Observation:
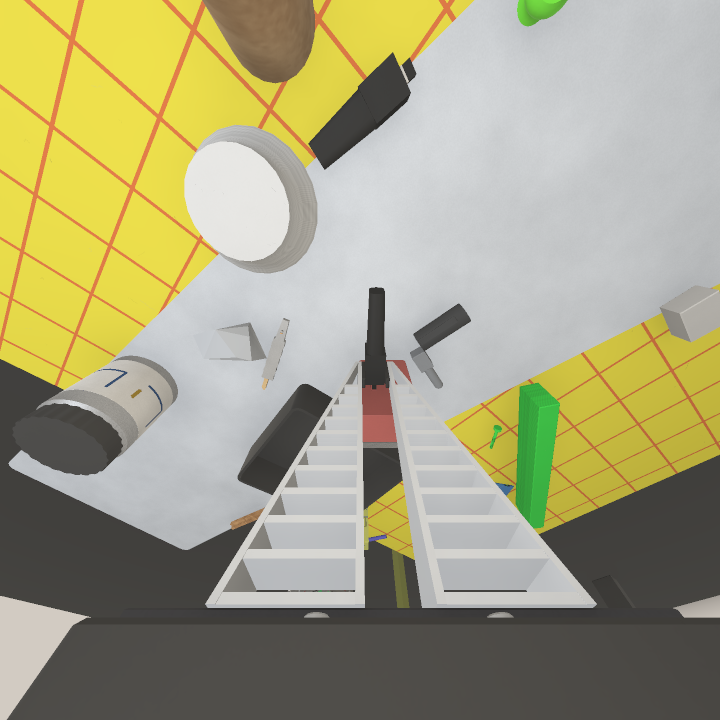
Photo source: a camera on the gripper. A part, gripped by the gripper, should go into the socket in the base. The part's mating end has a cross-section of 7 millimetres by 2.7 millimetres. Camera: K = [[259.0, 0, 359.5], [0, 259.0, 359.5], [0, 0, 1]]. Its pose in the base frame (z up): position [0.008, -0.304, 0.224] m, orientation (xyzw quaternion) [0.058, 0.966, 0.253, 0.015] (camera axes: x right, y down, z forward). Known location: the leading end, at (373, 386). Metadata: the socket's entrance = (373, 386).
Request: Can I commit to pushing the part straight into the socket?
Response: Yes. It's lined up and straight, so slide it straight in.
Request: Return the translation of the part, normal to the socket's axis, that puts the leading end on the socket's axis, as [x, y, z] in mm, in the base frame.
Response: [0.0, 0.0, 0.0]
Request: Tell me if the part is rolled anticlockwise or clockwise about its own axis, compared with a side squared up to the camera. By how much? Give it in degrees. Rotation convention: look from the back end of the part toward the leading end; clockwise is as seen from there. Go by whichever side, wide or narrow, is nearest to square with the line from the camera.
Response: Hard to tell from this view: probably between 23° clockwise and 15° anticlockwise. A closer look or another angle would help.
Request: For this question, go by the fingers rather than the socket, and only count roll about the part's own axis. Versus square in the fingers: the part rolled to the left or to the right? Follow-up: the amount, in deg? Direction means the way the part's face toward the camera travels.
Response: Hard to tell from this view: somewhere between 25° left and 13° right. I'd look again from closer, or from another side.
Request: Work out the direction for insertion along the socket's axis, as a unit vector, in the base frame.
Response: [0.12, 0.99, 0.00]
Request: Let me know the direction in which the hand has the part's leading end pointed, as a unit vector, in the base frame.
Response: [0.12, 0.99, 0.00]
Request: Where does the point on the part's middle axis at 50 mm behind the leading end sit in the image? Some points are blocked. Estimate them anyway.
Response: (376, 311)
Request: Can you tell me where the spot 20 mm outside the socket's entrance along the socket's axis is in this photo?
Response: (374, 359)
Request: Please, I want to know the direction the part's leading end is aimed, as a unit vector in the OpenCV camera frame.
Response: [0.00, 0.87, 0.49]
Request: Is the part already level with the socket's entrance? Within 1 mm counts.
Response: Yes
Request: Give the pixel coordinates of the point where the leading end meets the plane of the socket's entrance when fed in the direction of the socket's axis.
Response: (373, 386)
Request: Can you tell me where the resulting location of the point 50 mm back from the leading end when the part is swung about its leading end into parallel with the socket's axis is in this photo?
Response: (376, 311)
